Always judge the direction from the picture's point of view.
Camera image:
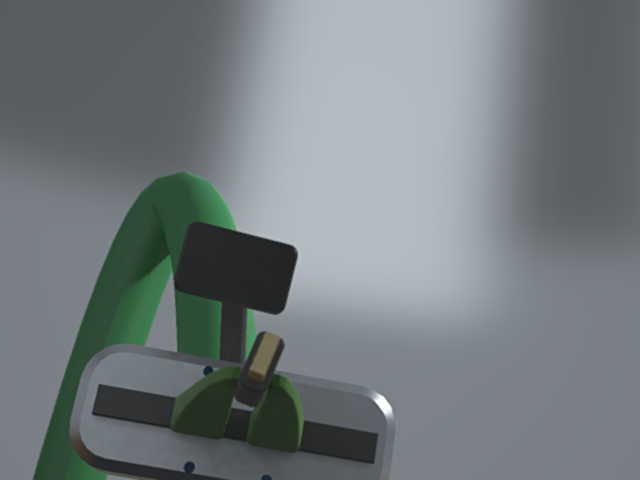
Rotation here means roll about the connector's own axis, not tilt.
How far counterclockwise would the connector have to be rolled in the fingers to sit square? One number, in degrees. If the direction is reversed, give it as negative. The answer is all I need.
12
